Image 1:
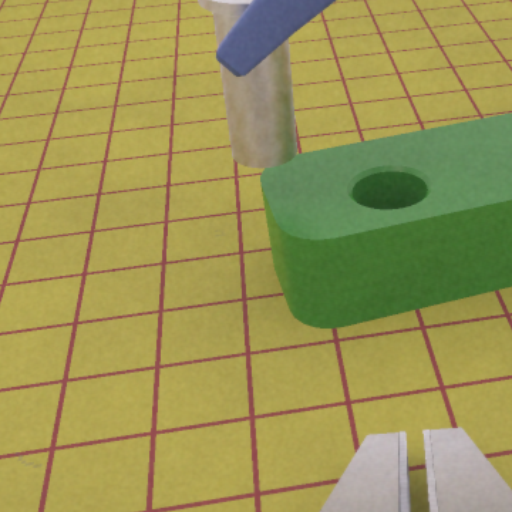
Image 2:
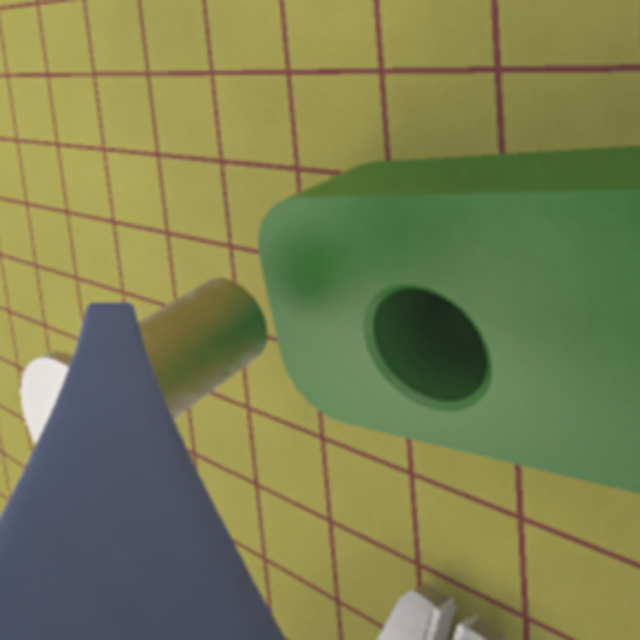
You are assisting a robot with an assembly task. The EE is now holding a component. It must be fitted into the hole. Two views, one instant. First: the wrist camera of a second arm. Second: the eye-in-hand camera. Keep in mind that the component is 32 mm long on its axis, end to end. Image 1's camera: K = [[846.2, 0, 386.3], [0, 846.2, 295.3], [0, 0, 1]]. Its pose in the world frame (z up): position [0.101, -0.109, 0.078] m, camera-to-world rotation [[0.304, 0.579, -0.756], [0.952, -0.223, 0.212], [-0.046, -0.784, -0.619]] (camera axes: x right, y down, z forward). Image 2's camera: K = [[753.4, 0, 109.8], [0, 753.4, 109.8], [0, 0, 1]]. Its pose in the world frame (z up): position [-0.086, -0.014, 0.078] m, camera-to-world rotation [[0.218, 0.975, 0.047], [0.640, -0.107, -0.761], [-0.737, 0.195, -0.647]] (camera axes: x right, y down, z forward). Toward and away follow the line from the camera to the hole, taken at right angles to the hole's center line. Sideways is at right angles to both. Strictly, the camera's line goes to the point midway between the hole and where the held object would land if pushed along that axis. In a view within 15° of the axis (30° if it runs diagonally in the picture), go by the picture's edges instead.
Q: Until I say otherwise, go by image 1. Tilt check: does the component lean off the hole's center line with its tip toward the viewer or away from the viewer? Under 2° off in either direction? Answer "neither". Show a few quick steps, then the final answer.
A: If it were straight, the component would be seen about 62° from end-on
It's seen about 61° from end-on
Its rear end leans 62 - 61 = 1° toward the viewer, so its tip points away from the viewer
=> neither
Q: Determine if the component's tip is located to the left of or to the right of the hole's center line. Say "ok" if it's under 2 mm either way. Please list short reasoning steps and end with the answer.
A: Tip at x=264, y=151, hole at x=389, y=186
Gap along the axis ≈ 10.2 mm
Pushed straight in, it lands at x=271, y=196
Its miss has a component of 118.3 px to the left
Scale that way ≈ 4.92 px/mm
Offset = 118.3 / 4.92 = 24.0 mm
=> left
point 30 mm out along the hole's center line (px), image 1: x=382, y=44
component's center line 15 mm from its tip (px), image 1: x=257, y=79
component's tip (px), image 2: x=230, y=318
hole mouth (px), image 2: x=423, y=347
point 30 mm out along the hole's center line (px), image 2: x=291, y=460
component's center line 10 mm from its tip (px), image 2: x=187, y=348
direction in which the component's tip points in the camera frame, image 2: [0.71, -0.21, 0.67]
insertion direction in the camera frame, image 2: [0.74, -0.20, 0.65]
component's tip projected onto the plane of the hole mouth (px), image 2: x=272, y=294
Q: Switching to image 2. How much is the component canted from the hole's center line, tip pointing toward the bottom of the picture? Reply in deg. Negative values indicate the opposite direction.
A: -2
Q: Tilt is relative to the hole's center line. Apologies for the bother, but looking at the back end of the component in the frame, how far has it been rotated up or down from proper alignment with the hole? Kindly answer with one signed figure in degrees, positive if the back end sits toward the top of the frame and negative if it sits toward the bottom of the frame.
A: -2°
